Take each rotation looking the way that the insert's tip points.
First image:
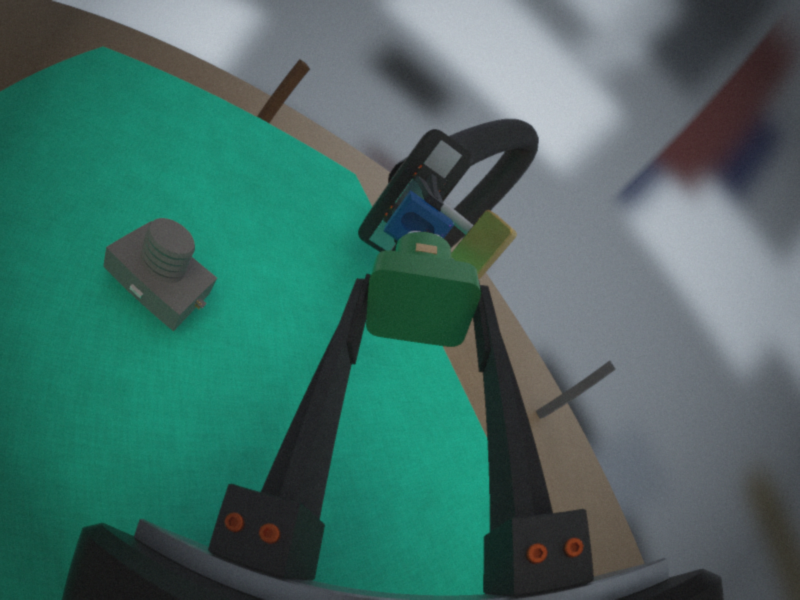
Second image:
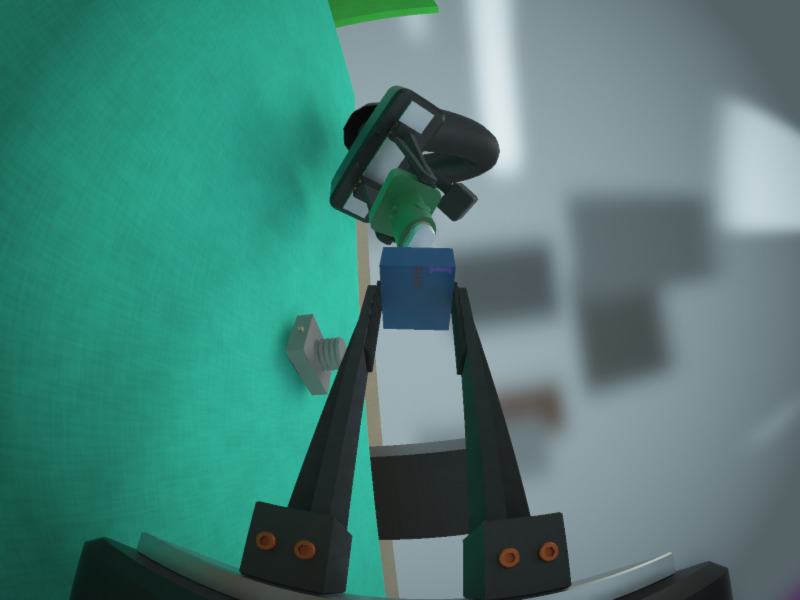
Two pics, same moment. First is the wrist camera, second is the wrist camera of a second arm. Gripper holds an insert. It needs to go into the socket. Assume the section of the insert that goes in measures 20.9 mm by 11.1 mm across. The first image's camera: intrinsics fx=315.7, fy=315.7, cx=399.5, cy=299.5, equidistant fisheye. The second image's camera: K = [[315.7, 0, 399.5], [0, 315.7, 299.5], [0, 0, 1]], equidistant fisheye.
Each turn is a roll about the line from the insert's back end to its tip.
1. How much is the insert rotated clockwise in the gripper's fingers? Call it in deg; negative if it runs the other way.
+7
